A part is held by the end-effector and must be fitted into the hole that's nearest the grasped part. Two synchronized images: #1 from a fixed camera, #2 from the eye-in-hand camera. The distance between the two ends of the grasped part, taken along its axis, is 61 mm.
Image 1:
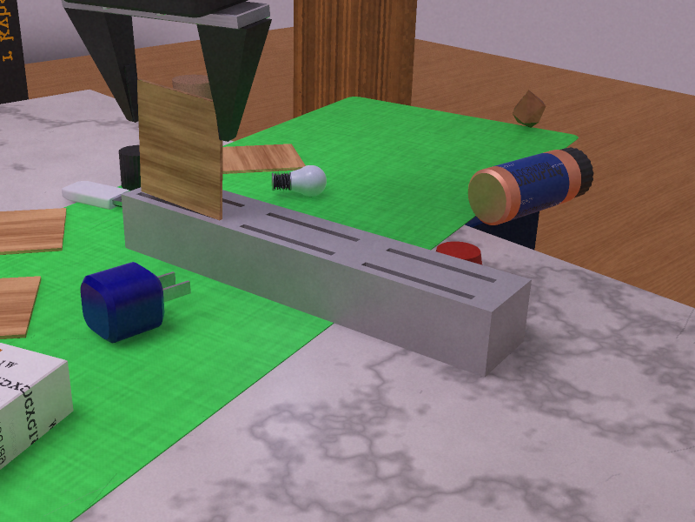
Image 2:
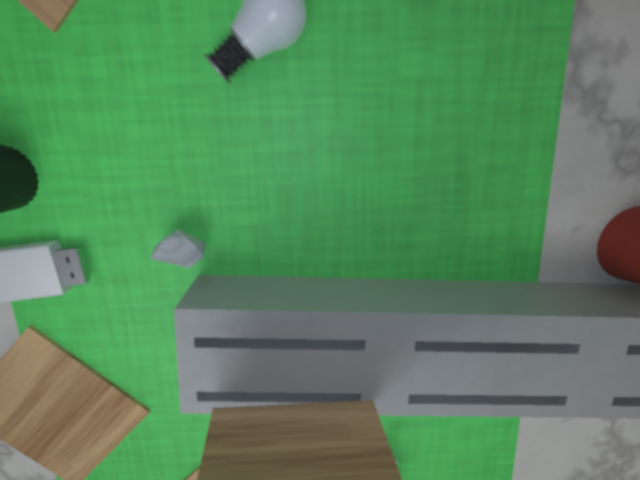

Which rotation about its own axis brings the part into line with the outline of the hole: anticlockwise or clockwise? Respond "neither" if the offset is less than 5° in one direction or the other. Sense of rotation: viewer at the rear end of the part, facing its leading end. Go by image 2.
neither
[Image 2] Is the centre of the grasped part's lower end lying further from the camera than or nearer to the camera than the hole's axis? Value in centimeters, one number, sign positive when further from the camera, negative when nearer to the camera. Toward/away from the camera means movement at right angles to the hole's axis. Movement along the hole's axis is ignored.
0.20
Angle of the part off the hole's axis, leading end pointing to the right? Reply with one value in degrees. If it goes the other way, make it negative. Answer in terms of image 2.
-3
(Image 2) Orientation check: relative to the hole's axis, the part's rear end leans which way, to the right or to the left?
right
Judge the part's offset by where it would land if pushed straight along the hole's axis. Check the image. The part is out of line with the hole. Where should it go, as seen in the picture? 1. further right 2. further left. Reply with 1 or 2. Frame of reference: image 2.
2
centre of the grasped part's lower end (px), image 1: (180, 205)
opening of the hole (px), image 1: (176, 205)
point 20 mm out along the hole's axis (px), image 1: (174, 168)
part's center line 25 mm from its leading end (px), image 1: (179, 159)
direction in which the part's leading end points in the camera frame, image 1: [-0.07, 0.89, 0.45]
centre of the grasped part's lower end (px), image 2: (294, 406)
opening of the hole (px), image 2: (279, 397)
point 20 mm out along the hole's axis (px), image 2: (276, 442)
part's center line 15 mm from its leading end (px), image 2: (296, 440)
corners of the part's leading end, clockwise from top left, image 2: (213, 407), (372, 399), (372, 405), (213, 412)
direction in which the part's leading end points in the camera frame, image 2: [-0.08, -0.27, 0.96]
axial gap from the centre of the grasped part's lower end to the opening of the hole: 0.18 cm
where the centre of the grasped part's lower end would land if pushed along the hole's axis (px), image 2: (294, 402)
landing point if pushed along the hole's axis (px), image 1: (180, 208)
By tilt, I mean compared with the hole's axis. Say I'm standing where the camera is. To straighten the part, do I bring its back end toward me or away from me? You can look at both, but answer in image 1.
Away
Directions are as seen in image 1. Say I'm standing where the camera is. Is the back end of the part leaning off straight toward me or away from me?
Toward
